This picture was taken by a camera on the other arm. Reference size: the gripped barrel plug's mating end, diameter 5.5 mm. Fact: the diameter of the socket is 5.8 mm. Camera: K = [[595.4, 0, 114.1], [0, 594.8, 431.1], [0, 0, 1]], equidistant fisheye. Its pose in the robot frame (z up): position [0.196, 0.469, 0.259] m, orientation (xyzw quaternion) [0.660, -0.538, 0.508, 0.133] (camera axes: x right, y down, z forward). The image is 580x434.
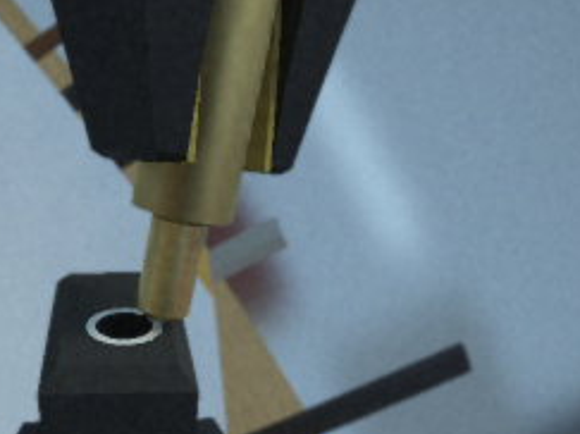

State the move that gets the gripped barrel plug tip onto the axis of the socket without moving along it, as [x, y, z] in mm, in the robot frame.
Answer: [-0.7, 2.4, -3.0]
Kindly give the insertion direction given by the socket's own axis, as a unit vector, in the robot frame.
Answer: [-0.33, -0.77, -0.55]
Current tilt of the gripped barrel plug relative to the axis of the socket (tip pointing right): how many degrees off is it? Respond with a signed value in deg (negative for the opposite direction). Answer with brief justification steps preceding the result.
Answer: Tip at (160, 315)
30 mm back along its center line: (218, 19)
If it were straight, that would be at (163, 9)
The difference has a component of 58.0 px right
At about 11.53 px/mm, that's 58.0 / 11.53 = 5.0 mm
Its back end leans asin(5.0 / 30) = 10° that way, so its tip points left
So: -10
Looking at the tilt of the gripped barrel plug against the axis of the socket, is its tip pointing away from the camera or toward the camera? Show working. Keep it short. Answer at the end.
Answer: If it were straight, the gripped barrel plug would be seen about 62° from end-on
It's seen about 70° from end-on
Its back end leans 70 - 62 = 8° away from the camera, so its tip points toward the camera
So: toward
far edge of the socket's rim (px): (125, 312)
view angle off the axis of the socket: 61°
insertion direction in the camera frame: [0.02, 0.78, 0.63]
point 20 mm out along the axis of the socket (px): (121, 126)
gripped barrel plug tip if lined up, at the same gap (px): (124, 320)
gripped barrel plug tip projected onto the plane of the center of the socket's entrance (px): (160, 320)
